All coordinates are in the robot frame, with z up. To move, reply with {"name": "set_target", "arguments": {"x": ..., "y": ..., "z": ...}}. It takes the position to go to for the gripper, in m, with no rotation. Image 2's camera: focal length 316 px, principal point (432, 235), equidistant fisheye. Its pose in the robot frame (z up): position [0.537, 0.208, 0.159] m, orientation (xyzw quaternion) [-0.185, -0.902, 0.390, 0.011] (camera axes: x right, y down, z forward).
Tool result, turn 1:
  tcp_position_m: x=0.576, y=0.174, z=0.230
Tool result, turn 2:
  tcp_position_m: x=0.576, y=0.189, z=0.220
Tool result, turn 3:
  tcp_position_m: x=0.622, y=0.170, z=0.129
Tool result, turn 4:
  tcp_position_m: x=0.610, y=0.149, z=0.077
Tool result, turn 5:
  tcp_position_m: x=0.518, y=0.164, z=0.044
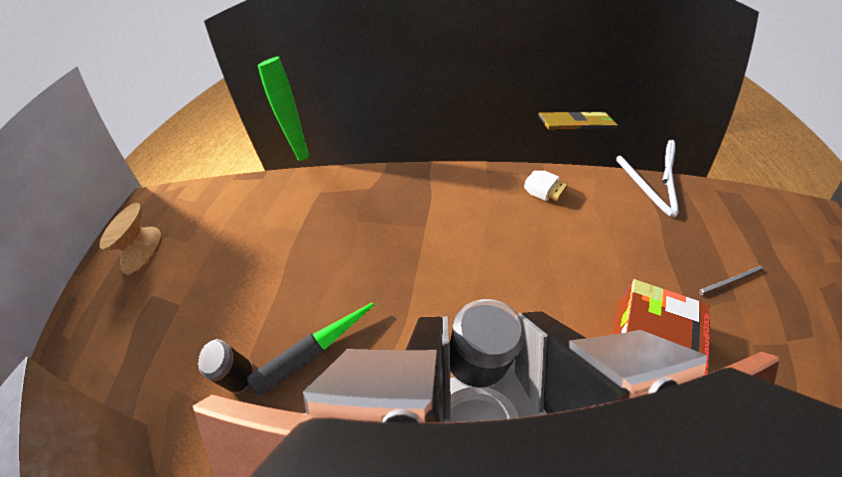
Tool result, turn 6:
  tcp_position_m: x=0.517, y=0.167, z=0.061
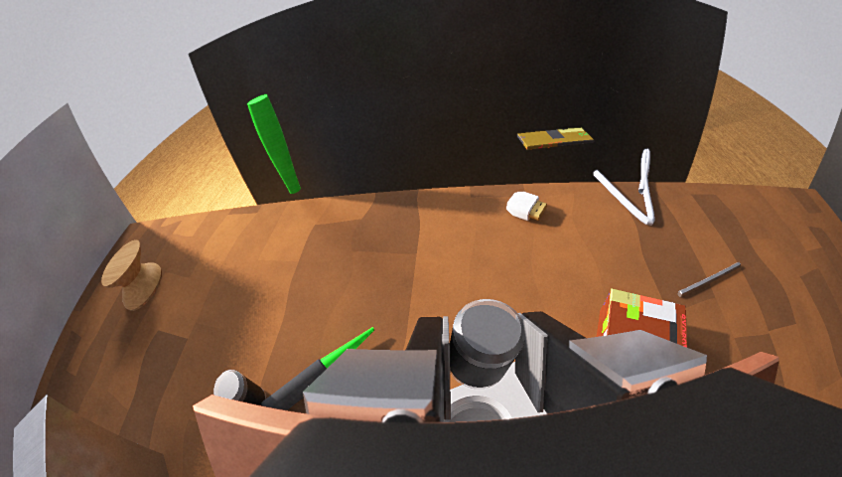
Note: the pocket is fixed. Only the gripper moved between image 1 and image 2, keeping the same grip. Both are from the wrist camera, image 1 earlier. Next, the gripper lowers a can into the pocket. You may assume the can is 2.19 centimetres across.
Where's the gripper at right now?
x=0.517, y=0.167, z=0.061
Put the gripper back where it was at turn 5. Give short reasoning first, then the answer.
Now at x=0.517, y=0.167, z=0.061
Move by x=0.001, y=-0.003, z=-0.017
x: 0.517 + 0.001 = 0.518
y: 0.167 - 0.003 = 0.164
z: 0.061 - 0.017 = 0.044
So: {"name": "set_target", "arguments": {"x": 0.518, "y": 0.164, "z": 0.044}}
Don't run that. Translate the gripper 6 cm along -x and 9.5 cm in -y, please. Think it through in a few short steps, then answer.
Now at x=0.517, y=0.167, z=0.061
Move by x=-0.060, y=-0.095, z=0.000
x: 0.517 - 0.060 = 0.457
y: 0.167 - 0.095 = 0.072
z: 0.061 + 0.000 = 0.061
So: {"name": "set_target", "arguments": {"x": 0.457, "y": 0.072, "z": 0.061}}
